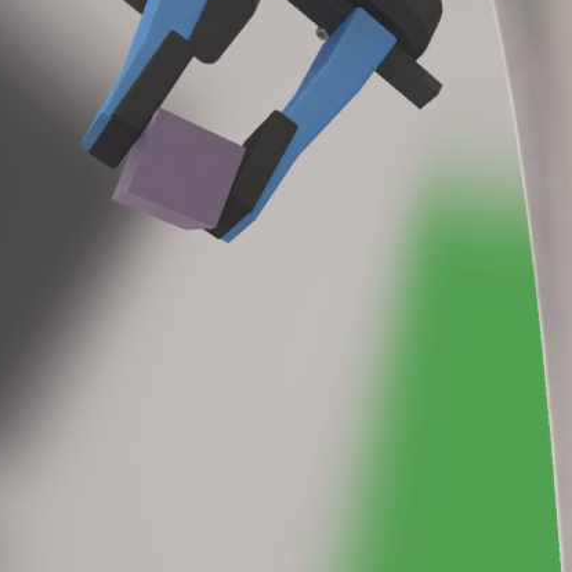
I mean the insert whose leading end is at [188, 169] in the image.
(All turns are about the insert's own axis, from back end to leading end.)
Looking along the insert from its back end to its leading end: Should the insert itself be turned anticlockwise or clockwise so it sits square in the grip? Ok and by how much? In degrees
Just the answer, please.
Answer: 11.9° anticlockwise

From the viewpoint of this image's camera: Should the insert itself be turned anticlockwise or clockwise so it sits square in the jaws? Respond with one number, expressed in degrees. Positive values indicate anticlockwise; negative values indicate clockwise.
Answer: -11.9
